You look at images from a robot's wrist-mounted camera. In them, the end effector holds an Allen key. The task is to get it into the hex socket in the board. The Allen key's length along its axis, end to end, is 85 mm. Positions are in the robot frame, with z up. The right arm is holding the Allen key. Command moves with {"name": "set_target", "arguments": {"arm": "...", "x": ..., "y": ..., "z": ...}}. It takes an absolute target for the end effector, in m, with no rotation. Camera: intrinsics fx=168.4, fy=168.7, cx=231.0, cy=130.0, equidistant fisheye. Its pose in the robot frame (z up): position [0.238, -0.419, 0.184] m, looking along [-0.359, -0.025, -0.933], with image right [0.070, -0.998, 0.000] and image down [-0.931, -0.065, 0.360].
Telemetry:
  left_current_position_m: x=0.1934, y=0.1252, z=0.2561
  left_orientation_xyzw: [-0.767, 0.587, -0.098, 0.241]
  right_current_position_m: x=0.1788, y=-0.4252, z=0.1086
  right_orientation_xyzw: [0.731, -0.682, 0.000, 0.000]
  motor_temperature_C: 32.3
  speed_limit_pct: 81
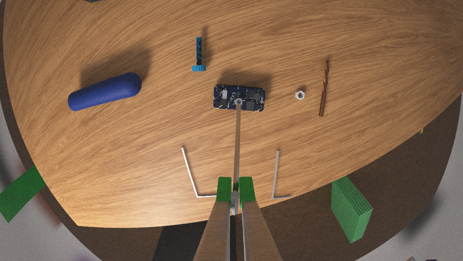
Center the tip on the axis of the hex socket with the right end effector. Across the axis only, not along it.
{"name": "set_target", "arguments": {"arm": "right", "x": 0.1751, "y": -0.4268, "z": 0.1086}}
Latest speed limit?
81%
